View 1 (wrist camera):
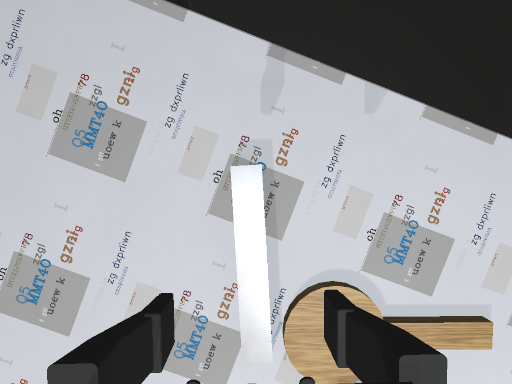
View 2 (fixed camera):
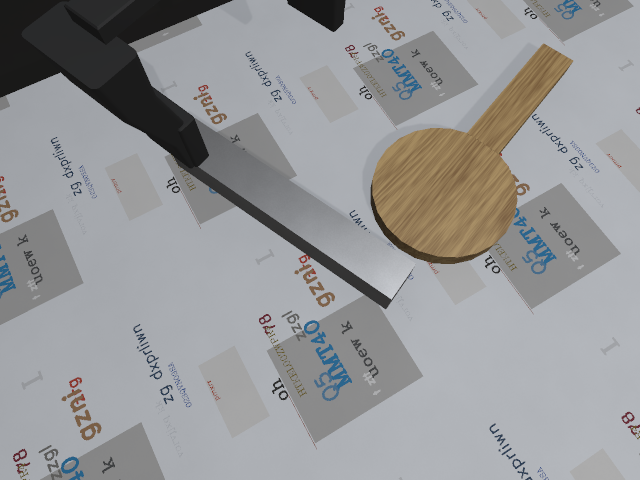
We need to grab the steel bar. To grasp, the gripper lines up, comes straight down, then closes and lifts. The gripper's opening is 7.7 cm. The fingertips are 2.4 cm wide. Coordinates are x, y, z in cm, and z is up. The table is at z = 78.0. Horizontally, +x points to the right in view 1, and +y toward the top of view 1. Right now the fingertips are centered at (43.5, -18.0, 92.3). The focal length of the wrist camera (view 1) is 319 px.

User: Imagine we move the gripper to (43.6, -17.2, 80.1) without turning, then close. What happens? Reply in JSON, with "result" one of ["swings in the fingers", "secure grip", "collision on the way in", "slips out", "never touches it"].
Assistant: {"result": "secure grip"}

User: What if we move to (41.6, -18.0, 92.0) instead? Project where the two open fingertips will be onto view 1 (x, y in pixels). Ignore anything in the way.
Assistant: (139, 315) and (286, 312)

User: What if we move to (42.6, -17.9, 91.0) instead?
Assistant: (163, 305) and (302, 302)
